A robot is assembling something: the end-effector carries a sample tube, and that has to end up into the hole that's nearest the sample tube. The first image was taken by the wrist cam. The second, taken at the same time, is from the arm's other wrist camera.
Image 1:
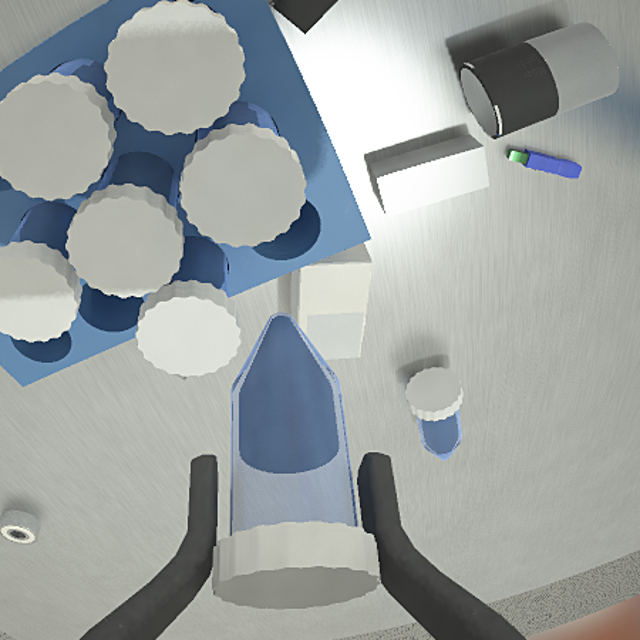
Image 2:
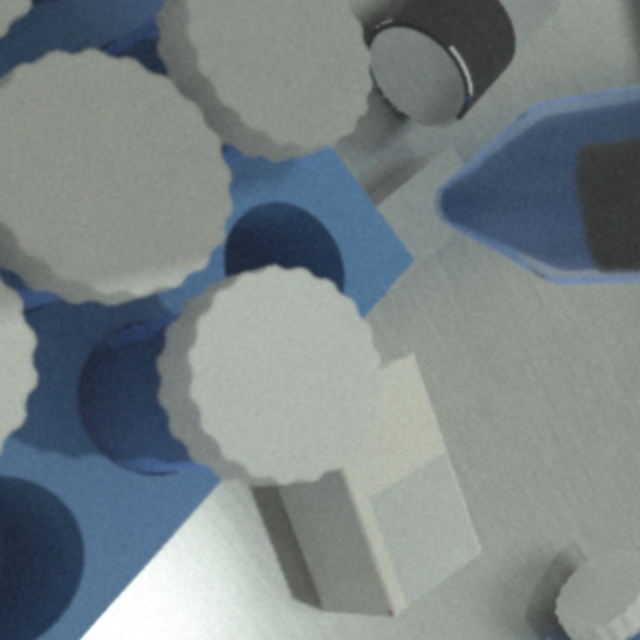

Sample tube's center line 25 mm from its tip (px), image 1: x=286, y=396
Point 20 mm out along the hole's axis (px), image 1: x=289, y=257
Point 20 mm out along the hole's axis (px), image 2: x=349, y=251
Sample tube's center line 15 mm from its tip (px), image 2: x=517, y=197

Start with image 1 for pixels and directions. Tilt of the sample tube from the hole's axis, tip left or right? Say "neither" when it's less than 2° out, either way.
Right

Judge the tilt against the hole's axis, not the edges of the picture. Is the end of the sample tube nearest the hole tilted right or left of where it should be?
right

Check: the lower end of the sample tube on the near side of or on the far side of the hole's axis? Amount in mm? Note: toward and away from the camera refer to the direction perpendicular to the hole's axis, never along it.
4 mm to the near side

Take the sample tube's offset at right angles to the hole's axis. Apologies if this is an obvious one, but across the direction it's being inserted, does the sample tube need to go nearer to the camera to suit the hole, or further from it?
further
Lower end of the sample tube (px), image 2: x=450, y=204
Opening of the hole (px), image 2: x=287, y=269

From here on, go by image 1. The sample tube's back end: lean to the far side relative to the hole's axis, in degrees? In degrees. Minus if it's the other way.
+7

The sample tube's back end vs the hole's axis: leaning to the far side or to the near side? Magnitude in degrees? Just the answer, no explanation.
7° to the far side
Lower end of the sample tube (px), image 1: x=280, y=320
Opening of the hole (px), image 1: x=283, y=228
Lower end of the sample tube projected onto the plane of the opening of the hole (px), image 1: x=264, y=221
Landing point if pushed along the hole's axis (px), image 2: x=255, y=263
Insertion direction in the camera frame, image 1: [-0.04, -0.66, 0.75]

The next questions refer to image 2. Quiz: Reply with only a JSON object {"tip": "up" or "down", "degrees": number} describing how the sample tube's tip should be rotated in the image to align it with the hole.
{"tip": "down", "degrees": 8}

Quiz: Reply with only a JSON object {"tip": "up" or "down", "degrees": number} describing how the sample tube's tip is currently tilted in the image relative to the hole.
{"tip": "up", "degrees": 8}
